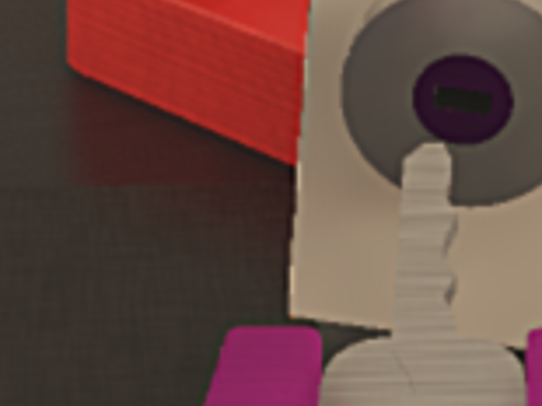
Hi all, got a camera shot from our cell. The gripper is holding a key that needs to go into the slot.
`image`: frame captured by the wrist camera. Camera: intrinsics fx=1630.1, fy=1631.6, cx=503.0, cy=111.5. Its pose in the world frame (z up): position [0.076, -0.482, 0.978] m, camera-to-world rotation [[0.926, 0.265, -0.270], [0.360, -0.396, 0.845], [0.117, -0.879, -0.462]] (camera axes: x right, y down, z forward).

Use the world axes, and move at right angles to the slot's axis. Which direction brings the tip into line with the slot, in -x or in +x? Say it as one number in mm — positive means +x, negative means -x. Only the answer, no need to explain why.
2

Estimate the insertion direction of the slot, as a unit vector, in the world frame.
[-0.29, 0.96, 0.00]

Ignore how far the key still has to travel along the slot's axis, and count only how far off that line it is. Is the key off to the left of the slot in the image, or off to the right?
It's off to the left.

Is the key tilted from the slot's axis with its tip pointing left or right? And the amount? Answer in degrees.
left, 6 deg

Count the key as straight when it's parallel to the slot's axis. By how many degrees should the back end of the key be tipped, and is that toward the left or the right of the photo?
6°, toward the left.

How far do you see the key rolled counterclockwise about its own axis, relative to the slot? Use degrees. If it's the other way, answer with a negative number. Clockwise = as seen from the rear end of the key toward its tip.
7

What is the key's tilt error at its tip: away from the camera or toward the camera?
The tip is off by 7° toward the camera.

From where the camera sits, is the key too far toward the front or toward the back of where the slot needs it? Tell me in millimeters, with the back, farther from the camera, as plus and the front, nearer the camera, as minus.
-2 mm

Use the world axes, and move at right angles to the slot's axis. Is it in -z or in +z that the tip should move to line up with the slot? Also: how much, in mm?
-z, 2 mm

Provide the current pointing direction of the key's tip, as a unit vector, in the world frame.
[-0.38, 0.92, 0.13]

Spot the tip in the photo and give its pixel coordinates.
(434, 151)

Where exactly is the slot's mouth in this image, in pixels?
(462, 100)

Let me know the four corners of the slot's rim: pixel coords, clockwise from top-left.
(435, 85), (492, 93), (489, 115), (433, 107)

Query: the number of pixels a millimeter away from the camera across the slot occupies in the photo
7.3

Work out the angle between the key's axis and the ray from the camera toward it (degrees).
37 deg

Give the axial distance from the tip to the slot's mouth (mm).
17 mm

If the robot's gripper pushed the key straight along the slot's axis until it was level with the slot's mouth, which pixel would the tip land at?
(450, 82)
